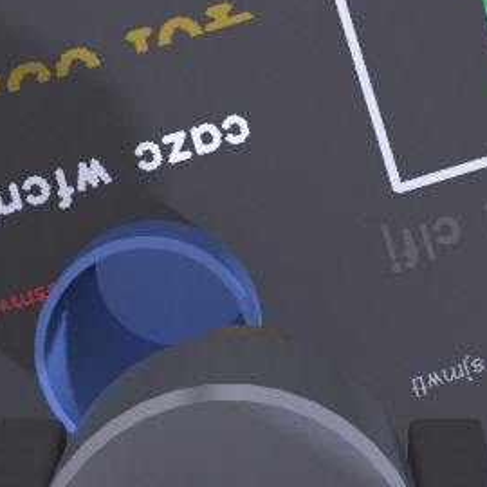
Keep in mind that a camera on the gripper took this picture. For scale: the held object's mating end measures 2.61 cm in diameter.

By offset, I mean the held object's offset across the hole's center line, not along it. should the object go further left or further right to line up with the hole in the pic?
further left
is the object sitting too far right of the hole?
yes
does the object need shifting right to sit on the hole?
no
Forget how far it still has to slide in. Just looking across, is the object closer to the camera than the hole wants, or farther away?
farther away
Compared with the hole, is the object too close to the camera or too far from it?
Too far
